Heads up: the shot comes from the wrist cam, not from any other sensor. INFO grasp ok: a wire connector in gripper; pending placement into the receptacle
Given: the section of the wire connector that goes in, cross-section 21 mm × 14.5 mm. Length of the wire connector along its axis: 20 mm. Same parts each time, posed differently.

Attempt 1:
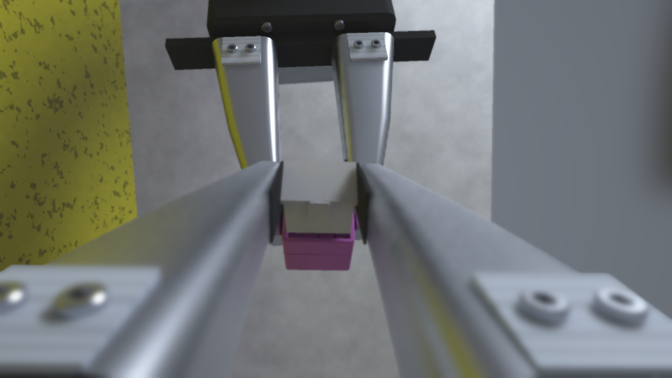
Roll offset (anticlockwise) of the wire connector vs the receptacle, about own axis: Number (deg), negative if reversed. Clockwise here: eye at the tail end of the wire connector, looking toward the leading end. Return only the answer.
0

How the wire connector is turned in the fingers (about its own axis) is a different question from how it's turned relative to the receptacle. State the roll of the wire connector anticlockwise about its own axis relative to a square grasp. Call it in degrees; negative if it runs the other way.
0

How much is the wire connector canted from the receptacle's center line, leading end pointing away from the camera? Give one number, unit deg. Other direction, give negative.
0

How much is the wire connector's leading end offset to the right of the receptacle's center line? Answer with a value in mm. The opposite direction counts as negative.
0
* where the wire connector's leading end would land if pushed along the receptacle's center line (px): (318, 218)

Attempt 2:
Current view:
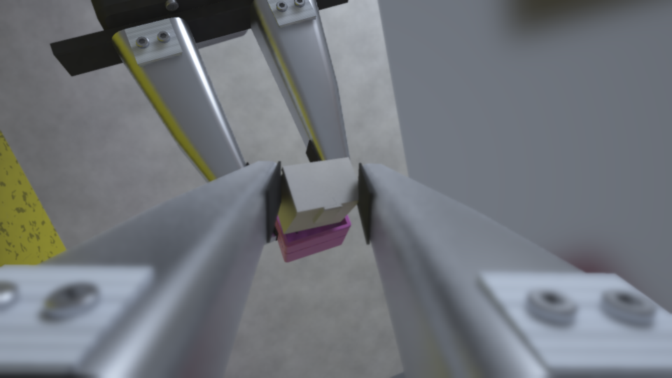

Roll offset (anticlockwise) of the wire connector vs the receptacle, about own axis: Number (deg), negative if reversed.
-1

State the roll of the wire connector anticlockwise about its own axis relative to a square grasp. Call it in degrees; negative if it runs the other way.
20

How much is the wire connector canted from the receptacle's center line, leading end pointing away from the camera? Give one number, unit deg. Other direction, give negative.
-6

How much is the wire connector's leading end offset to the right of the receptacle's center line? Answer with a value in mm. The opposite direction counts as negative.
-2
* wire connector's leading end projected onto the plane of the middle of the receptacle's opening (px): (305, 212)
